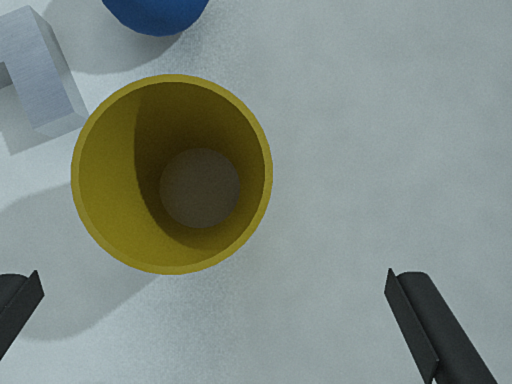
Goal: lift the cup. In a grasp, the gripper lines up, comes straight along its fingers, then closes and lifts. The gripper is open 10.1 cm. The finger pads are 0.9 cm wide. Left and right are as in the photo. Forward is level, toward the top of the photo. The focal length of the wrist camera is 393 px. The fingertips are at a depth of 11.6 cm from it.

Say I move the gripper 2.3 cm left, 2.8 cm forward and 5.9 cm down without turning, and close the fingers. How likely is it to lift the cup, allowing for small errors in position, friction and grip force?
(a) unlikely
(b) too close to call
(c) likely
c
